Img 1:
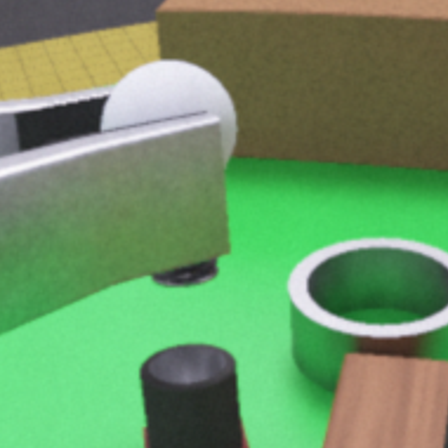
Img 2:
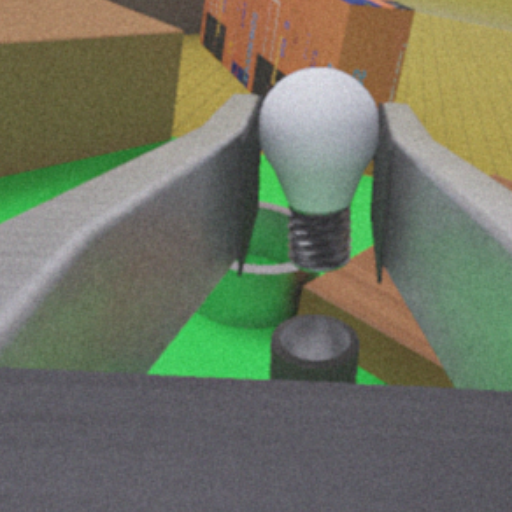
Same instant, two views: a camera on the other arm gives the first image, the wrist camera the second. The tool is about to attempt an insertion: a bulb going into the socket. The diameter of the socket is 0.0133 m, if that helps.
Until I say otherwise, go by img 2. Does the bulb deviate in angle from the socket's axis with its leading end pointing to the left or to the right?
Right
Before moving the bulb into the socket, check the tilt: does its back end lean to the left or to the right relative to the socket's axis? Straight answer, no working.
Left
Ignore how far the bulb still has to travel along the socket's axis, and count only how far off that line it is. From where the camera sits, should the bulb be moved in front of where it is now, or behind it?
in front
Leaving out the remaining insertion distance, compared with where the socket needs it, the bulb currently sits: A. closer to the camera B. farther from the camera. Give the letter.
B
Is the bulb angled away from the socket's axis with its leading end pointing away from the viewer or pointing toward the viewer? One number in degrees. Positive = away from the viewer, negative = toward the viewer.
-1
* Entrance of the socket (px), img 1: [187, 364]
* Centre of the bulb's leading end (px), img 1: [185, 276]
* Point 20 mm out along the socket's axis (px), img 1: [175, 258]
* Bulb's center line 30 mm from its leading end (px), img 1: [166, 100]
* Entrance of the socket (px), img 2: [315, 338]
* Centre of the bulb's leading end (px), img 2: [320, 258]
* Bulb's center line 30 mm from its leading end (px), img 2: [319, 103]
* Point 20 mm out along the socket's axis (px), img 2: [321, 244]
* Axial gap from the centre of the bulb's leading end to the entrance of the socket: 16 mm
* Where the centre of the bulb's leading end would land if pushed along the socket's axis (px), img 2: [315, 334]
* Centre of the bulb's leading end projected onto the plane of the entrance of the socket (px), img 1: [194, 362]
